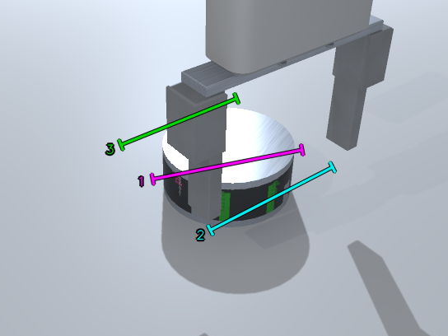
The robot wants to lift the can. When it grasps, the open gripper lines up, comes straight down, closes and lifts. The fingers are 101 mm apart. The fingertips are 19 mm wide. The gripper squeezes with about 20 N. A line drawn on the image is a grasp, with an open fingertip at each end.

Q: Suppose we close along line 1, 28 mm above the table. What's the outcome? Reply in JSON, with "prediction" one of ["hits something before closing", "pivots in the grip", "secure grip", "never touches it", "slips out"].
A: {"prediction": "secure grip"}
